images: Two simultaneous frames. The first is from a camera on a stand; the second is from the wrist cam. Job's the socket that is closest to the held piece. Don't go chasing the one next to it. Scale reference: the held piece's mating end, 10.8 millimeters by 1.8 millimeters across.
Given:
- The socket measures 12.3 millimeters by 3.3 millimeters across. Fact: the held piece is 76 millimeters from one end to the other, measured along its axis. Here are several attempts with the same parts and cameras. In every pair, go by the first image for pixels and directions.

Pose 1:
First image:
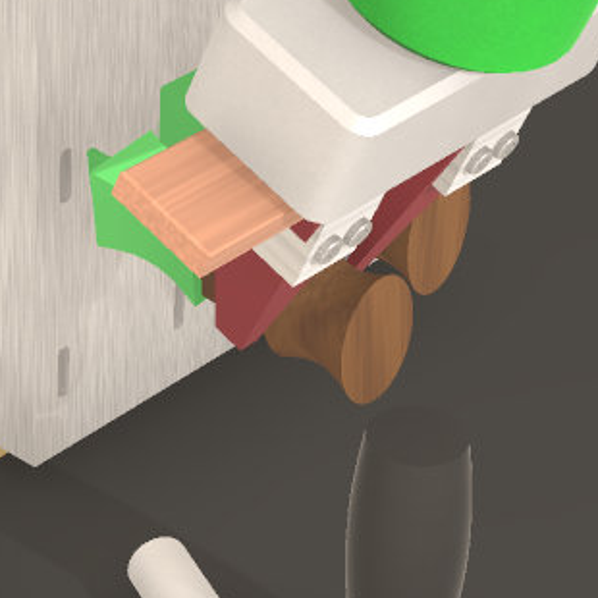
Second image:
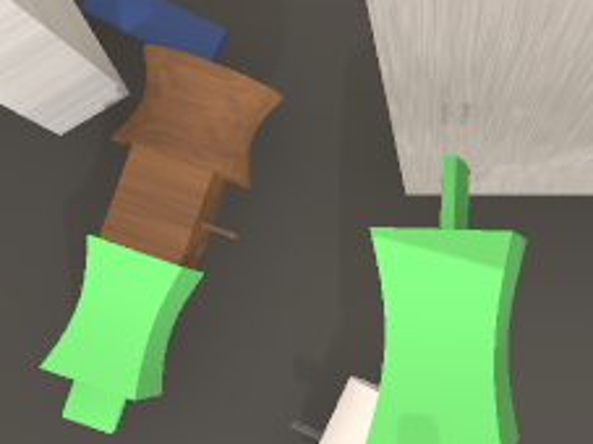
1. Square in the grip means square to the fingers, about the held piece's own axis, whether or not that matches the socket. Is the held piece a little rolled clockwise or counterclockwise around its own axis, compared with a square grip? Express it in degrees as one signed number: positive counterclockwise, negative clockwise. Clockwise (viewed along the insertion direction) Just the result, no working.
11
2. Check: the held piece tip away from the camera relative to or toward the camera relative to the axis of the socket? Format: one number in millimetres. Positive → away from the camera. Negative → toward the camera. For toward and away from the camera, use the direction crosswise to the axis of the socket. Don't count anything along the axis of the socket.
-2.6
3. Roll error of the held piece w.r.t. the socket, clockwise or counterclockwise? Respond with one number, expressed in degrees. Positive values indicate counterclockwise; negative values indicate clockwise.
11
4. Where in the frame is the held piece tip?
(91, 168)
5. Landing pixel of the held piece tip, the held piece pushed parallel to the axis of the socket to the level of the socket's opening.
(66, 156)
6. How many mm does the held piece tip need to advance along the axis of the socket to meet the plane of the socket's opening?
7.0 mm

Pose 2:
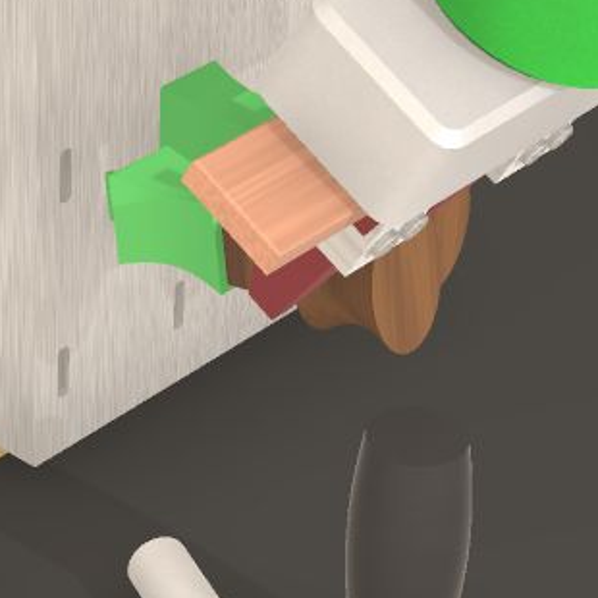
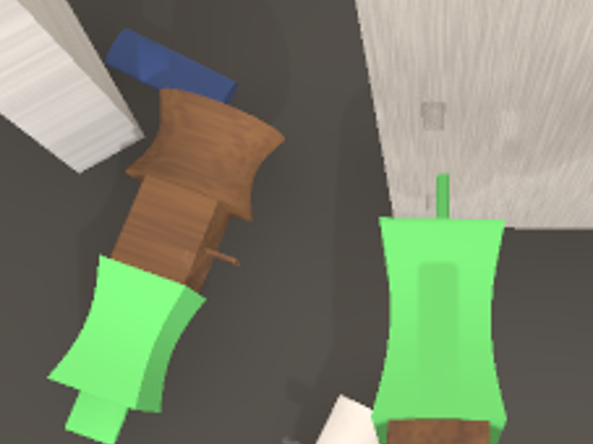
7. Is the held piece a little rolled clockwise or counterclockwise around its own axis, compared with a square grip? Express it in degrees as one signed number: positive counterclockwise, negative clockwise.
0
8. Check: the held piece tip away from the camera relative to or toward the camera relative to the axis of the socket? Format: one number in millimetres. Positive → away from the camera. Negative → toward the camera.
1.5
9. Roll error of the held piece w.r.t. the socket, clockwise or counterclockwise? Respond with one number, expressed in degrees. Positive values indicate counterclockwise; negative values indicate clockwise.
0
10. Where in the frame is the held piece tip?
(110, 195)
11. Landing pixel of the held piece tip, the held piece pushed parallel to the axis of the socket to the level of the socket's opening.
(70, 175)
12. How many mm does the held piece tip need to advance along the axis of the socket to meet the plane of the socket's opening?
11.0 mm

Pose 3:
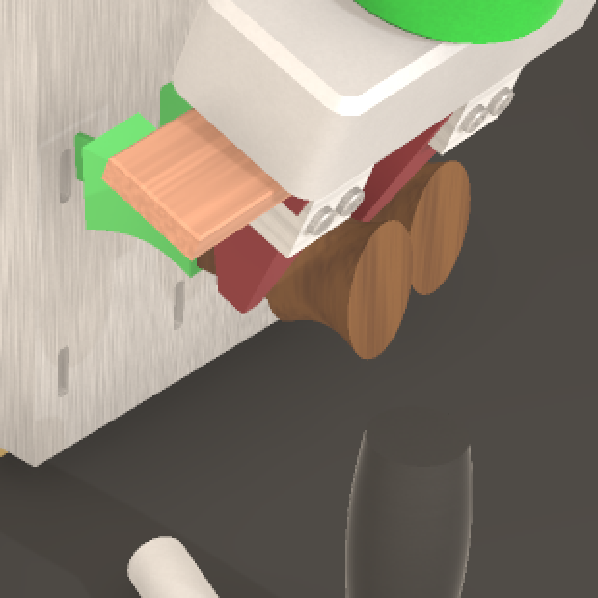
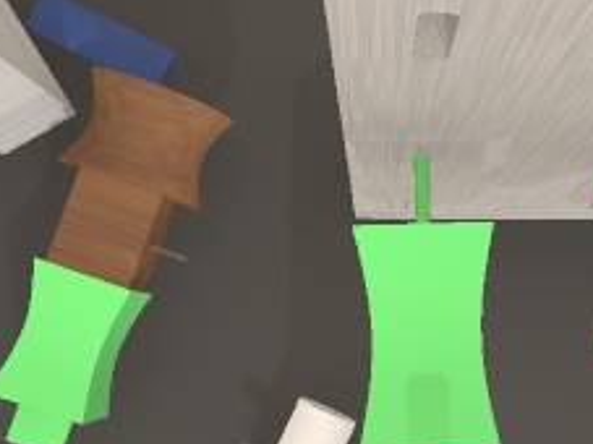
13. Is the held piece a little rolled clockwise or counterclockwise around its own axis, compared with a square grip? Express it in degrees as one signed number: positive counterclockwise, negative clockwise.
0
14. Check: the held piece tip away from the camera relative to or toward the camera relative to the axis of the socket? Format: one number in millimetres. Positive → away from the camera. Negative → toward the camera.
-2.0
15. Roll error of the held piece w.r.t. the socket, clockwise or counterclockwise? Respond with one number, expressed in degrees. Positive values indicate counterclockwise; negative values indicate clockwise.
4
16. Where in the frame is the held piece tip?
(78, 155)
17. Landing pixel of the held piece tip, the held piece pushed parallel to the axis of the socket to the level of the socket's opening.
(70, 151)
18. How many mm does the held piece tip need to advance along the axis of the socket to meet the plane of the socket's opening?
2.1 mm
